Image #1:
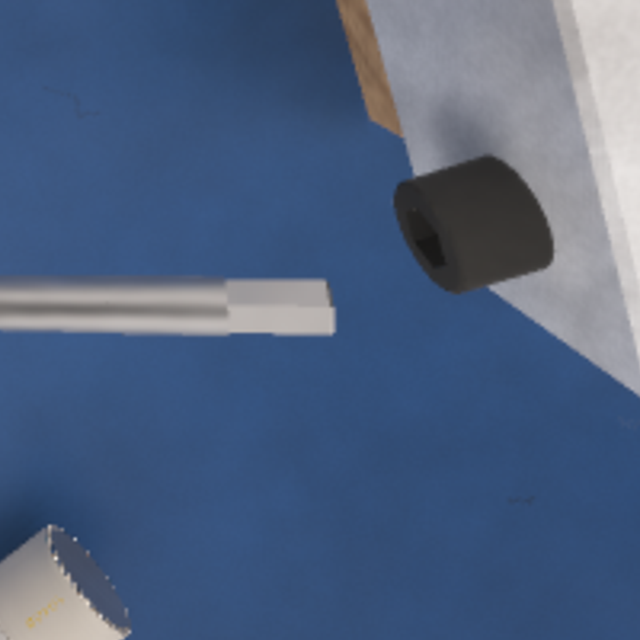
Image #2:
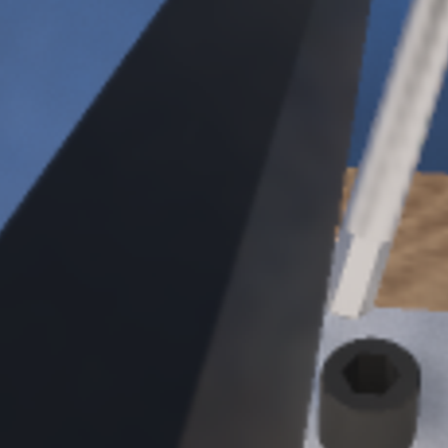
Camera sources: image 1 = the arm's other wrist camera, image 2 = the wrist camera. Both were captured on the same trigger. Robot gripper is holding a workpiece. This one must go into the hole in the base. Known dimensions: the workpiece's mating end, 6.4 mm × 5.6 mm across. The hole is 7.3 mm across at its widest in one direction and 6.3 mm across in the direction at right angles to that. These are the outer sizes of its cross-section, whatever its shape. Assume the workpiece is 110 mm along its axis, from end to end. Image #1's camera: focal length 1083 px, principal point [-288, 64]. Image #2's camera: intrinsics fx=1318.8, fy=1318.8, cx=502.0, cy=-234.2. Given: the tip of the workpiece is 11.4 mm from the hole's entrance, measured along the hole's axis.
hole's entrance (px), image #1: [425, 238]
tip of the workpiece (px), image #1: [330, 307]
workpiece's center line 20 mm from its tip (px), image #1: [128, 304]
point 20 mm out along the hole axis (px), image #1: [233, 295]
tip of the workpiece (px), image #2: [344, 306]
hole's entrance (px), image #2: [371, 373]
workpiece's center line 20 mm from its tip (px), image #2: [393, 149]
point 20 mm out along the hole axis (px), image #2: [381, 241]
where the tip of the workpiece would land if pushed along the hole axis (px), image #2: [339, 381]
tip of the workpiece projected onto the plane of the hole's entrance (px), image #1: [442, 275]
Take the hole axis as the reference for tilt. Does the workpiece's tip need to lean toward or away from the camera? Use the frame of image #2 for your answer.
It needs to lean away from the camera.
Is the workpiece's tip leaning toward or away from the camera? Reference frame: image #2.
It's leaning toward the camera.
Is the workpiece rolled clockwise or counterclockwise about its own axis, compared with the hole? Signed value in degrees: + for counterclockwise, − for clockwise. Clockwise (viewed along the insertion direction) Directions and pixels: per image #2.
0.0
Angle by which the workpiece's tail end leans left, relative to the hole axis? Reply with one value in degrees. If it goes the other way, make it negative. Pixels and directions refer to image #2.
-12.8
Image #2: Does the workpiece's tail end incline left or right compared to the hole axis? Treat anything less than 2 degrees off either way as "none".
right
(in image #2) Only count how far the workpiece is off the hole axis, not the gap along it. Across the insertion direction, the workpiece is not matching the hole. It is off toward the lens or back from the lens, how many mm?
Toward the lens, 1 mm.
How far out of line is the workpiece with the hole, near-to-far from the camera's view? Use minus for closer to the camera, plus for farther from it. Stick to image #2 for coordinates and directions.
-1 mm
